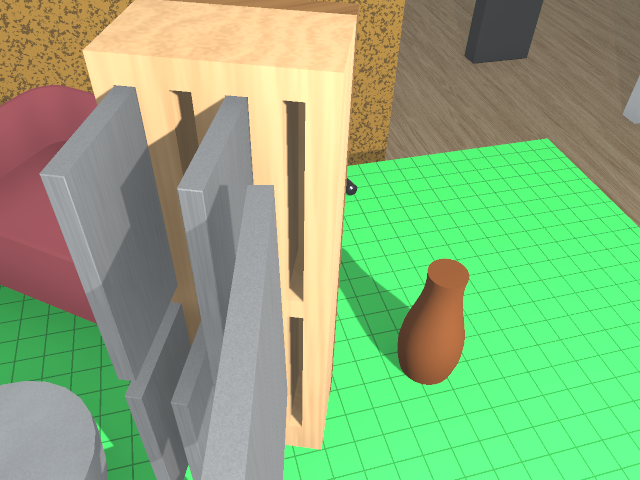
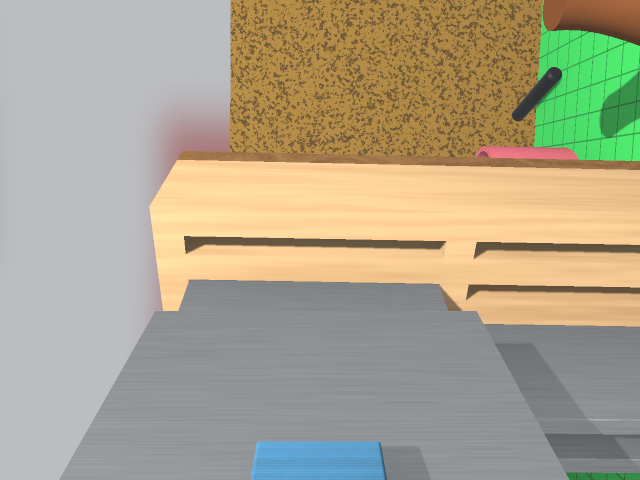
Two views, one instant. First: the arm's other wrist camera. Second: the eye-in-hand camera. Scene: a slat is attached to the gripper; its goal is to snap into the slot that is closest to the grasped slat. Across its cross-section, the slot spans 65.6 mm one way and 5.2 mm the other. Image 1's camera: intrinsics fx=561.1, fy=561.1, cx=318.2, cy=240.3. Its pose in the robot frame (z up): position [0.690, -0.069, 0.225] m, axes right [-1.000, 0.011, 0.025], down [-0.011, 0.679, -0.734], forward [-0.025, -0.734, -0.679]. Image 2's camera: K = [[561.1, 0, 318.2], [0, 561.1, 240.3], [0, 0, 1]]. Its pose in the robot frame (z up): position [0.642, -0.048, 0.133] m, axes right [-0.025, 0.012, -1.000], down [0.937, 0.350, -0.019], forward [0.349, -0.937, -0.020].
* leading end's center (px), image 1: (271, 305)
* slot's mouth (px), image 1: (294, 216)
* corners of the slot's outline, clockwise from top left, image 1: (281, 100), (305, 102), (303, 301), (286, 299)
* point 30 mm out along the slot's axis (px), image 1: (271, 304)
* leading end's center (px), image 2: (315, 320)
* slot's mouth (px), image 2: (315, 247)
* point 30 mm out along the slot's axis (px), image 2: (316, 320)
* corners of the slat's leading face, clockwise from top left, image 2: (155, 310), (476, 310), (474, 330), (157, 330)
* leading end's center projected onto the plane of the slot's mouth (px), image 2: (315, 247)
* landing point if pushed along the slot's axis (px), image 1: (294, 216)
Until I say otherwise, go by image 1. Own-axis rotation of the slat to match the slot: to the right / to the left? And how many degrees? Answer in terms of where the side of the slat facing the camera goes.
1° right
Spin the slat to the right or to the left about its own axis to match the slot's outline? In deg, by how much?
1° right
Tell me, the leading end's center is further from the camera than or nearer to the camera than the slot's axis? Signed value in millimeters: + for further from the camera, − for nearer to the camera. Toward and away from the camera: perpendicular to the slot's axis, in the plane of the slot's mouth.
0
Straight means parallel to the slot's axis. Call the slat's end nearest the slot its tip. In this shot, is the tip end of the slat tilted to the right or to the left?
It's tilted to the left.
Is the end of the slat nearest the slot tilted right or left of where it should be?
left
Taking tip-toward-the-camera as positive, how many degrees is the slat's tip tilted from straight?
-2 degrees
